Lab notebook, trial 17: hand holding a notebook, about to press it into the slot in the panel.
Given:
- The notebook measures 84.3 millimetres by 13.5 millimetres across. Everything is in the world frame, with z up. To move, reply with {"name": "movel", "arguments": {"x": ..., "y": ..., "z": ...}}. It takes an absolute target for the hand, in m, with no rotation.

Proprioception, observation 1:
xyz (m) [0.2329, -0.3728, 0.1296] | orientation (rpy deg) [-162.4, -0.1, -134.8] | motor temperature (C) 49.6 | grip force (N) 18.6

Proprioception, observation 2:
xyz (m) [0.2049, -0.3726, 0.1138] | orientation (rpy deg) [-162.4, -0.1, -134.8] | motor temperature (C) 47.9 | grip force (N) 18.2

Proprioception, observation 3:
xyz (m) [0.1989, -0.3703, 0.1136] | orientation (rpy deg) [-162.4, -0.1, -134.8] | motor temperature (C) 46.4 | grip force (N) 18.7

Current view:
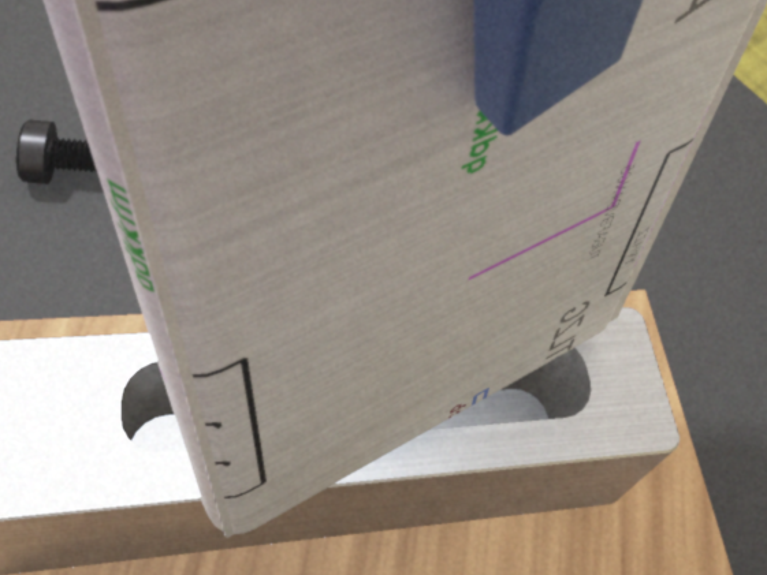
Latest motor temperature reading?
46.4 C
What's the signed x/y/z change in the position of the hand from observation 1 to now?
[-0.0340, 0.0025, -0.0160]
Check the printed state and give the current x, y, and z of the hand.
[0.1989, -0.3703, 0.1136]
